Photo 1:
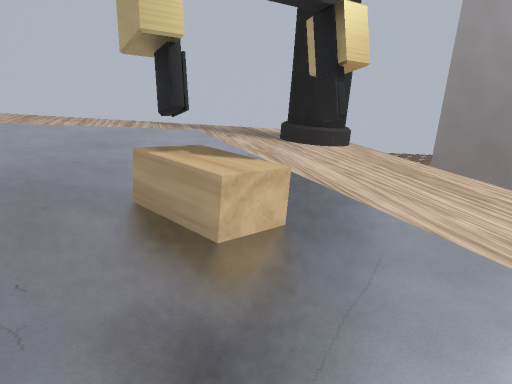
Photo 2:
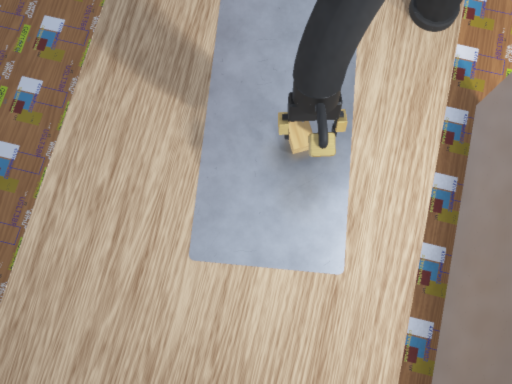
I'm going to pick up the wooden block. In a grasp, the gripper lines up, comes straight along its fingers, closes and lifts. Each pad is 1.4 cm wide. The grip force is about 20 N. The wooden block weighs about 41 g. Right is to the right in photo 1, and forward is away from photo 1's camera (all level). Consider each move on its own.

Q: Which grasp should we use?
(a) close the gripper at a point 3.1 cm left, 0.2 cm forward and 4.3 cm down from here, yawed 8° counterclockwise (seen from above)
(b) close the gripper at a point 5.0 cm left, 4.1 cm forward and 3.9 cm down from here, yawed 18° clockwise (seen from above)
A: (a)

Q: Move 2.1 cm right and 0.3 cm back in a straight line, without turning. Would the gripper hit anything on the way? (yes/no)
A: no

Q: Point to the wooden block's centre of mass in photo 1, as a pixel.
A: (207, 185)
